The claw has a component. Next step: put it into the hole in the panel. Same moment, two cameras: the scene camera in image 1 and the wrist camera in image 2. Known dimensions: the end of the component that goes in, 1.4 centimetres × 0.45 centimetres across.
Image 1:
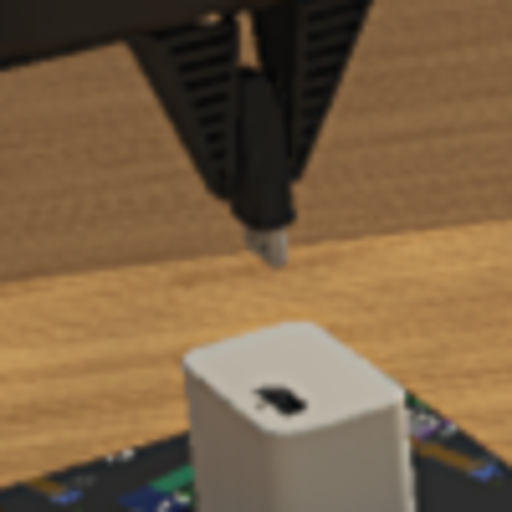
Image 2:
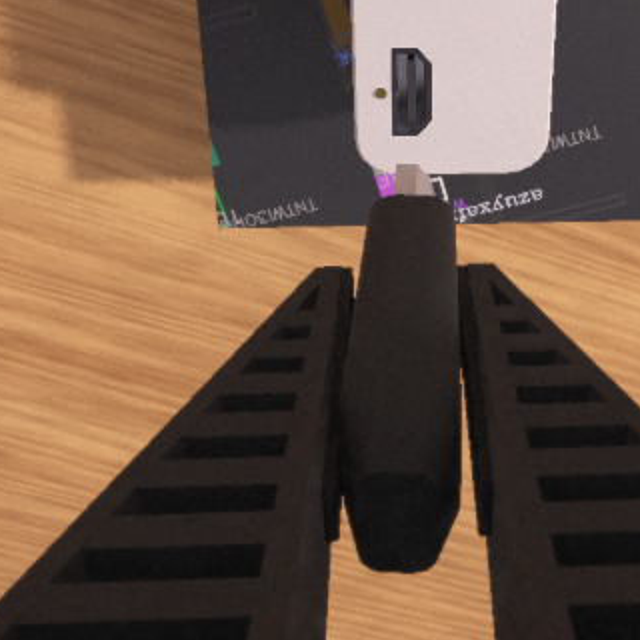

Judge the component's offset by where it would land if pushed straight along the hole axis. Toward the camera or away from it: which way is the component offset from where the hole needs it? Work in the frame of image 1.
Toward

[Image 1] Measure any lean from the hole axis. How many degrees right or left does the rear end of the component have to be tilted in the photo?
3° right.

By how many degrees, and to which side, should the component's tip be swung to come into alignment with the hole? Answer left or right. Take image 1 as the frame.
3 degrees, left

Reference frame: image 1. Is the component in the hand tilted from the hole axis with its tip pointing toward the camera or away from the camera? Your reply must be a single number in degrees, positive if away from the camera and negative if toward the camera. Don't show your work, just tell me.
1
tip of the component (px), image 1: (269, 257)
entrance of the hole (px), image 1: (282, 399)
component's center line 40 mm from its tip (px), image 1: (243, 84)
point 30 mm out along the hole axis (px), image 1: (270, 272)
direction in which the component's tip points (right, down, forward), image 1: [0.13, 0.94, 0.30]
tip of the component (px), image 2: (414, 210)
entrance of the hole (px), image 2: (411, 92)
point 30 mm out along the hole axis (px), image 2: (415, 185)
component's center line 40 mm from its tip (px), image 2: (399, 490)
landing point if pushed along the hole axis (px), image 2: (410, 99)
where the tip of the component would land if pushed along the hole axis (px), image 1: (284, 402)

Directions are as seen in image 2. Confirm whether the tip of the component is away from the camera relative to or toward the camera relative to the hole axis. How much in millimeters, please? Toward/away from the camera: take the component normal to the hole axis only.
away, 1.2 mm
